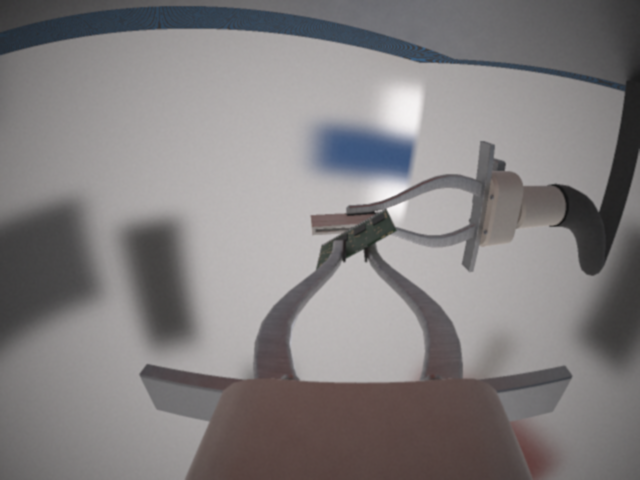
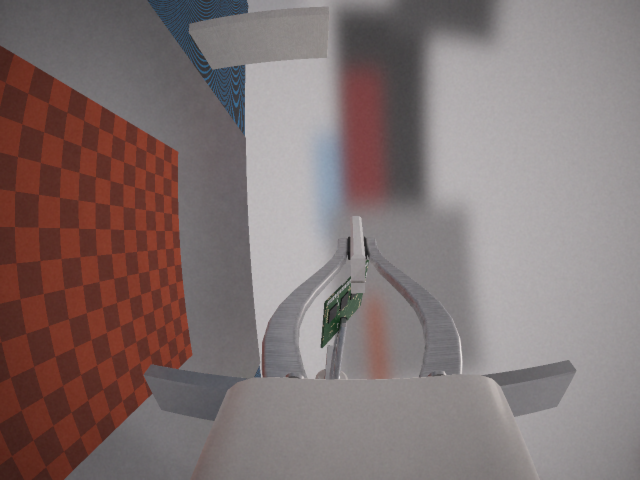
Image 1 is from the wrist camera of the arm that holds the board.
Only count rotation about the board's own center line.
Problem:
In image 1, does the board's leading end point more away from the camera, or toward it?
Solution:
Away
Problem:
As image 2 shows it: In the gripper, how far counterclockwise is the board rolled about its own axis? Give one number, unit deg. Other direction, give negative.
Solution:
-31
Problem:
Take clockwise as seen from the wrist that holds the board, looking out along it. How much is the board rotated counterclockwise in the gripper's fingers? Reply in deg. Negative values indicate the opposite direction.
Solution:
31
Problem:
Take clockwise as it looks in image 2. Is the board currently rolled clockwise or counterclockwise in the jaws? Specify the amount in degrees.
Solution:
Clockwise, 31°
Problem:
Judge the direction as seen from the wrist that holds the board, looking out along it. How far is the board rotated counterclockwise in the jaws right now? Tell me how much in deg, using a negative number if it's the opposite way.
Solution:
31
